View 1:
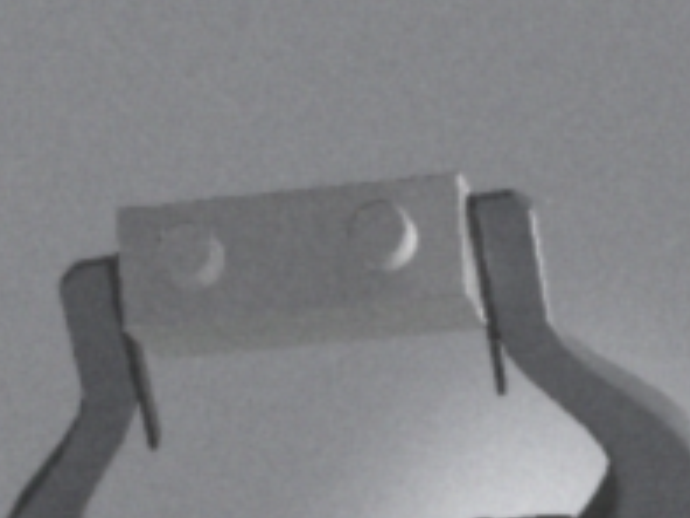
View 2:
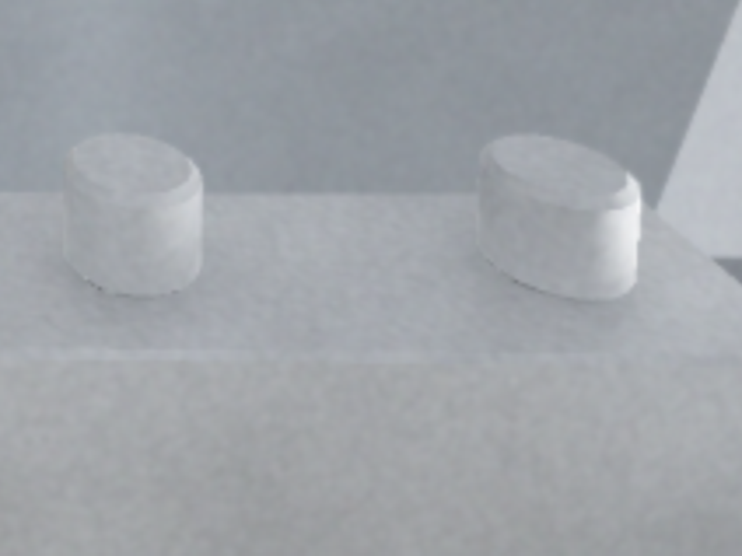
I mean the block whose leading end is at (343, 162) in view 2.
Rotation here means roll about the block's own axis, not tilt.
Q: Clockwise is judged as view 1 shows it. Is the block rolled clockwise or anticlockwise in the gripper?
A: Clockwise
